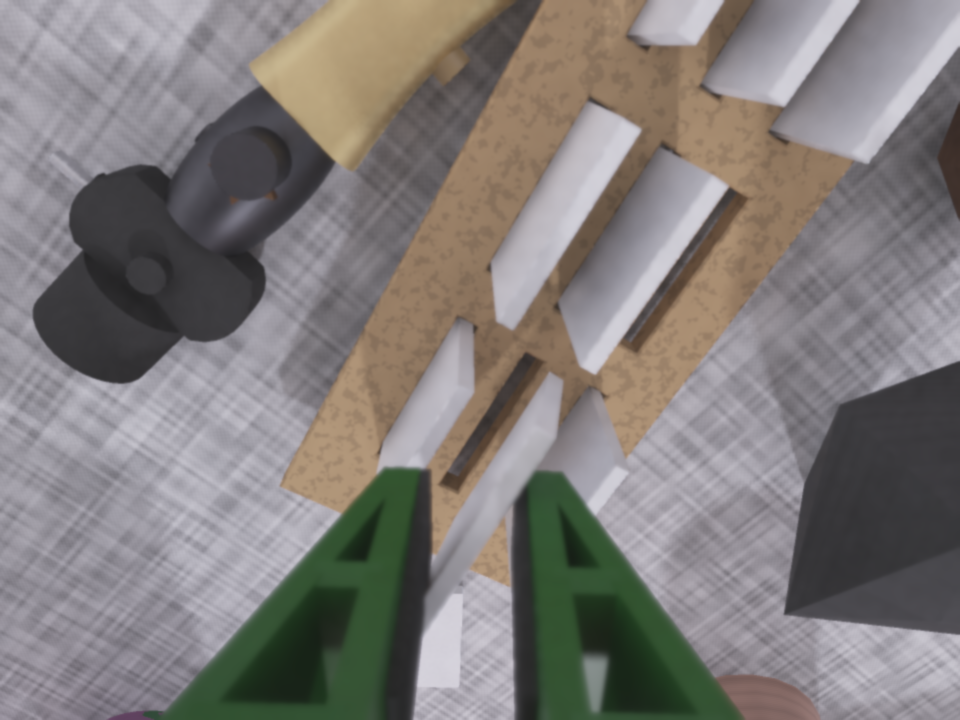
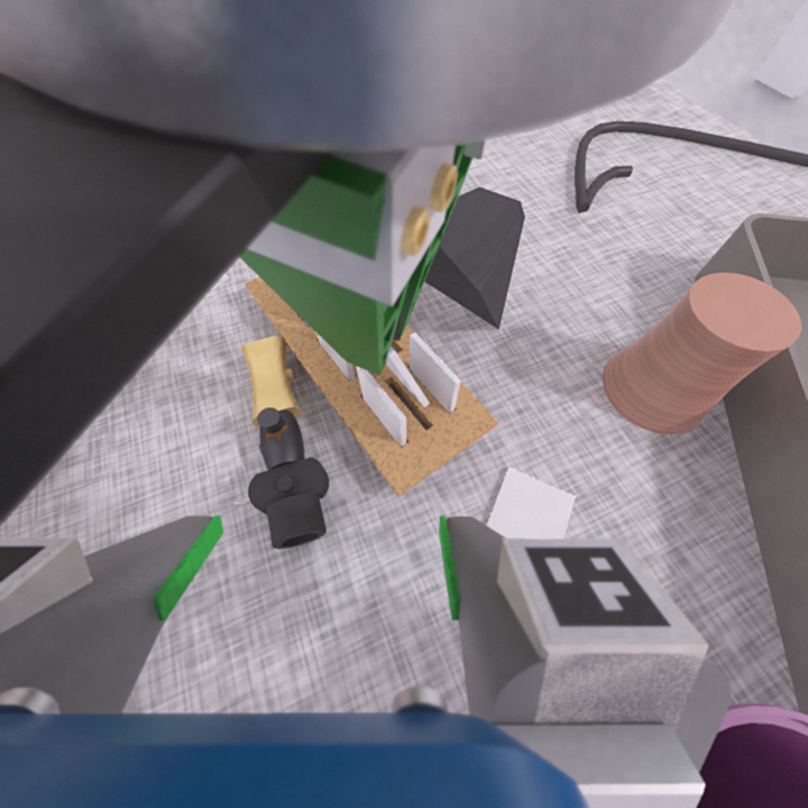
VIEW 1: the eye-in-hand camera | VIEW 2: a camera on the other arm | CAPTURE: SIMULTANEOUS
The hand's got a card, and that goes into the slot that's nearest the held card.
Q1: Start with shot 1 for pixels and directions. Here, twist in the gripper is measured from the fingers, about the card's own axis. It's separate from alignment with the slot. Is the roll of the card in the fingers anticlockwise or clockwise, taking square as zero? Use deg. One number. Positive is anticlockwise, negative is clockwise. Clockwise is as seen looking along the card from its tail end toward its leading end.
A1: -30
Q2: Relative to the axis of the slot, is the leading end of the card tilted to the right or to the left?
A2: Right
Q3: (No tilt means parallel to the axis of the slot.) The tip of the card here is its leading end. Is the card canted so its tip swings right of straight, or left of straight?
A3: Right
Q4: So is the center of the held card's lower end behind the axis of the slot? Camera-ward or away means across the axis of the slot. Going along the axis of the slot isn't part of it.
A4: No
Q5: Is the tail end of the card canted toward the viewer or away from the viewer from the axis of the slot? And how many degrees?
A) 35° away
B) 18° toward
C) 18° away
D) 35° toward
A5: B
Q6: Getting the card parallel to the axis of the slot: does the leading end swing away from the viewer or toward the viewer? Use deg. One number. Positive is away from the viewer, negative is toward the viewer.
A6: -18
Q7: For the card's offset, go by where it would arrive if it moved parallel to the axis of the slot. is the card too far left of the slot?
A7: no
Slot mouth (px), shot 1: (489, 425)
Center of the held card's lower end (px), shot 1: (508, 450)
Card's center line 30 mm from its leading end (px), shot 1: (475, 534)
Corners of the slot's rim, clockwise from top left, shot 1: (525, 352), (544, 362), (457, 492), (439, 484)
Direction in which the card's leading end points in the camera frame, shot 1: [0.13, -0.12, 0.98]
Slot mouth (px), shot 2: (408, 402)
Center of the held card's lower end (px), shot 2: (407, 383)
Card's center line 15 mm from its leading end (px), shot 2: (391, 360)
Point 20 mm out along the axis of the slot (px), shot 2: (408, 372)
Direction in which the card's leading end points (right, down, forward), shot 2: [0.34, 0.42, 0.84]
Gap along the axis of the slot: 9.1 mm
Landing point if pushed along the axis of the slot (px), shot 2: (407, 396)
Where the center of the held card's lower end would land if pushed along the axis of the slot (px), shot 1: (504, 417)
